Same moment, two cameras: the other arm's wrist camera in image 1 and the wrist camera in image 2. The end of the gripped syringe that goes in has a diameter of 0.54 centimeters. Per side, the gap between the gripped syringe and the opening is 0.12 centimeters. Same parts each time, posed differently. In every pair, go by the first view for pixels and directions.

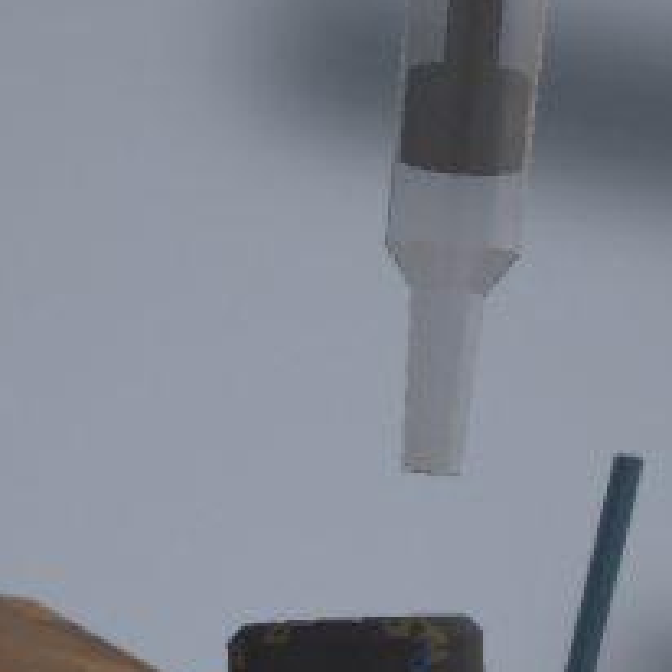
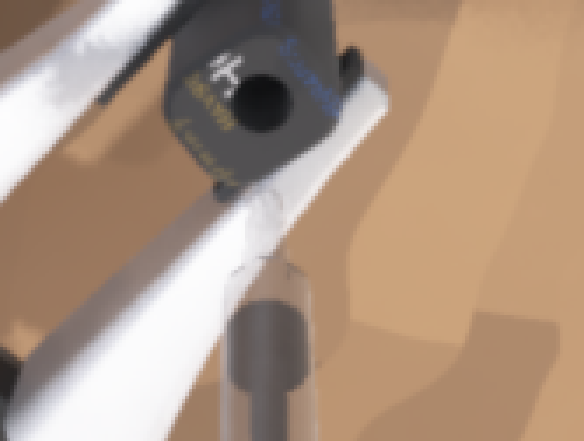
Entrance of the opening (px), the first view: (359, 619)
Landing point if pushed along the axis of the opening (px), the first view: (435, 617)
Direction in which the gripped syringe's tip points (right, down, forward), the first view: [-0.09, 0.98, 0.16]

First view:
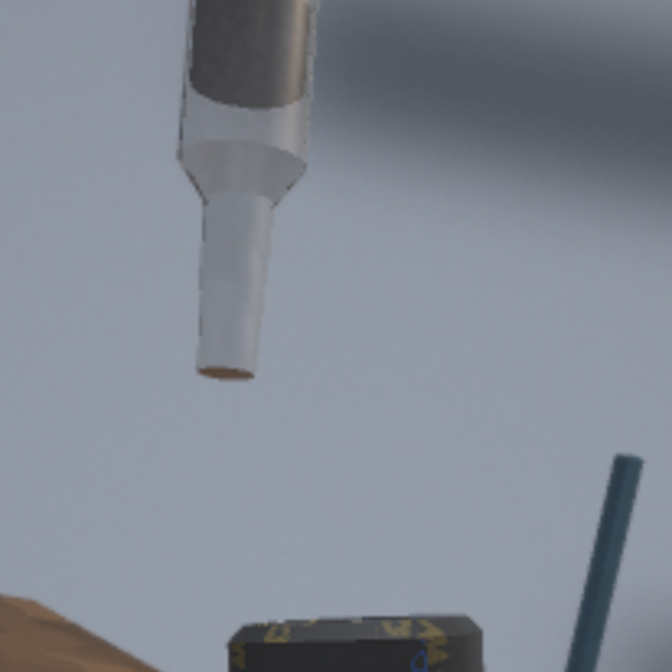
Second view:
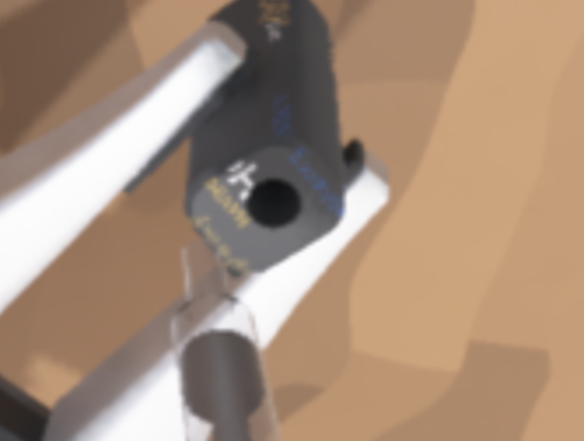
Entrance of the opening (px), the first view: (359, 619)
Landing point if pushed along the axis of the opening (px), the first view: (236, 624)
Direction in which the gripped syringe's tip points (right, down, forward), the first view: [-0.07, 1.00, -0.03]

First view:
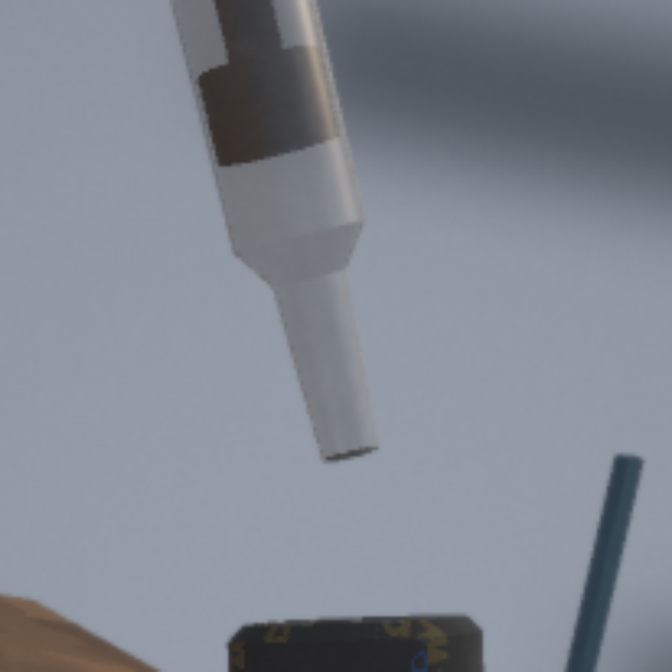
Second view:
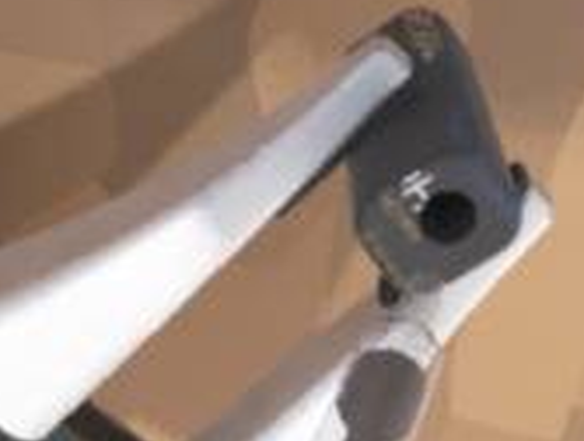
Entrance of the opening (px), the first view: (359, 619)
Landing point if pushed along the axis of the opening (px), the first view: (357, 620)
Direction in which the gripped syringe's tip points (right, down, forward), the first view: [0.23, 0.94, 0.25]

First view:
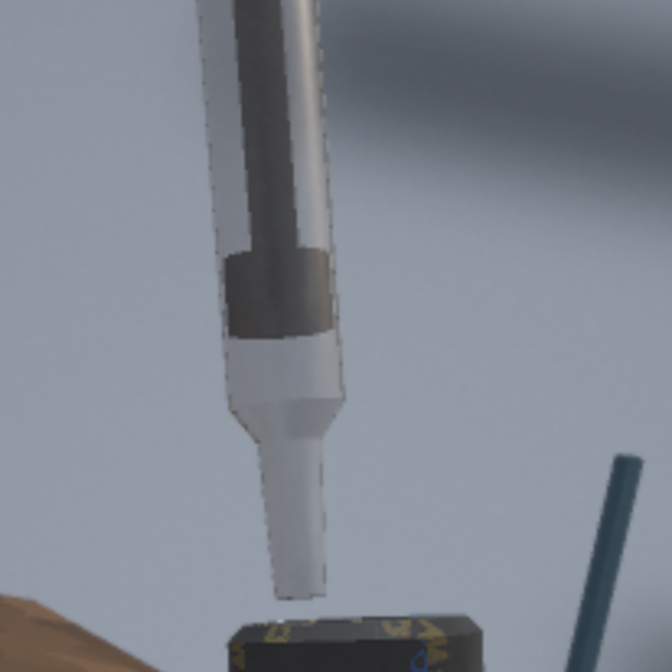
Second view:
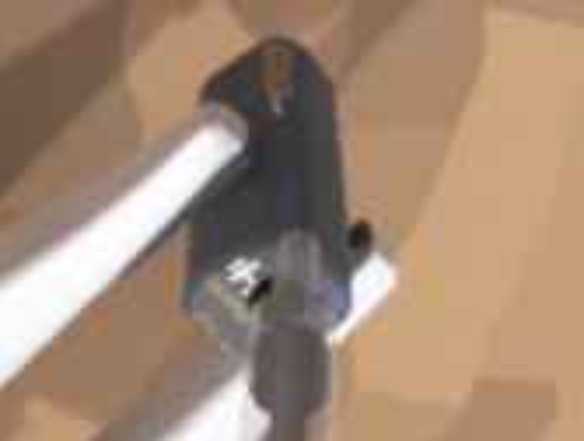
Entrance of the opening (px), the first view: (359, 619)
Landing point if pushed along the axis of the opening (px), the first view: (302, 619)
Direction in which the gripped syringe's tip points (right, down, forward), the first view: [0.07, 0.99, 0.08]

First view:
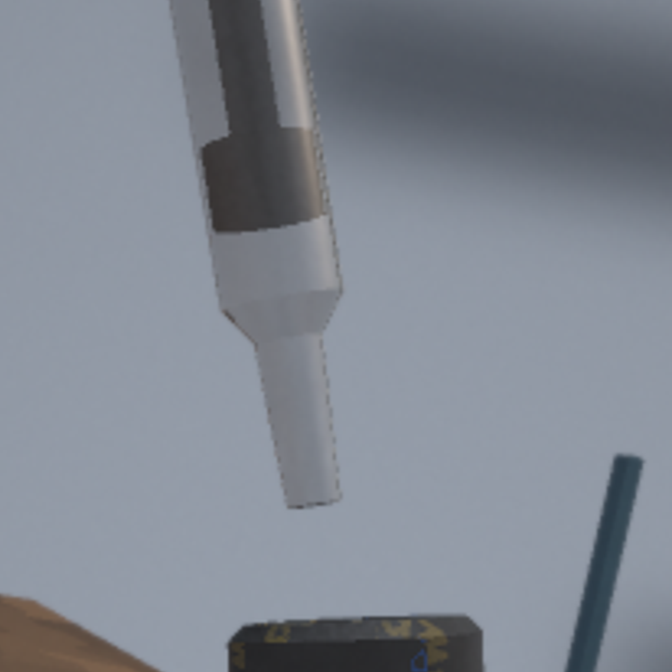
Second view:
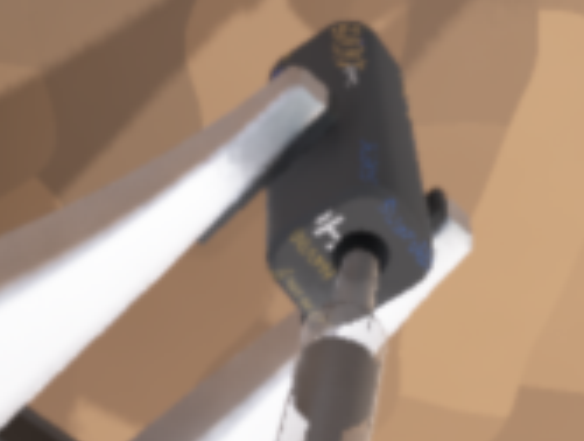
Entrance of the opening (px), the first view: (359, 619)
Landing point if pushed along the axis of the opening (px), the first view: (318, 620)
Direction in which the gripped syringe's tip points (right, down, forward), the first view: [0.16, 0.98, 0.15]

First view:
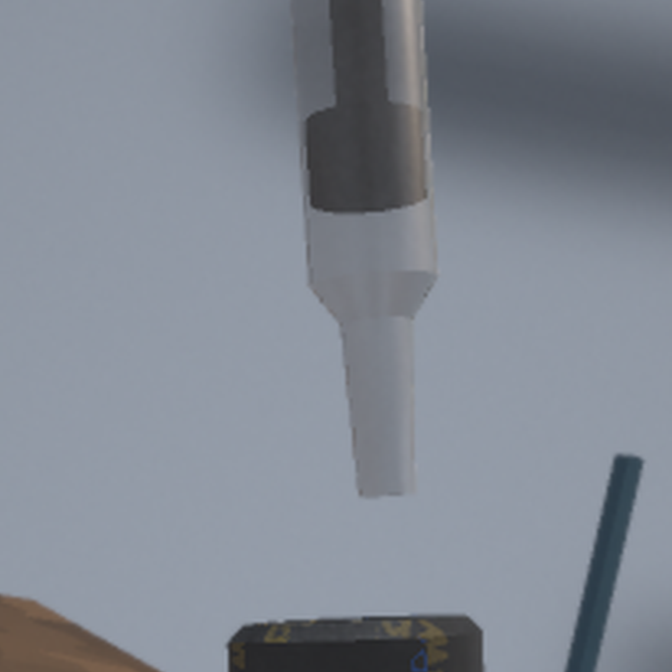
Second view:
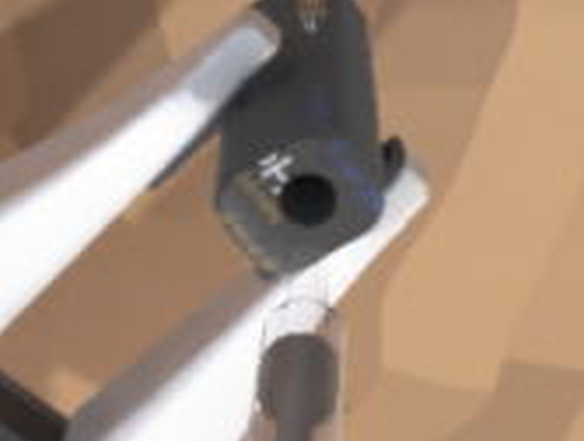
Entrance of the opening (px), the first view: (359, 619)
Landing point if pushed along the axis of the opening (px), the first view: (391, 618)
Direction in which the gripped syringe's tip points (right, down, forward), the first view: [0.07, 0.99, 0.08]
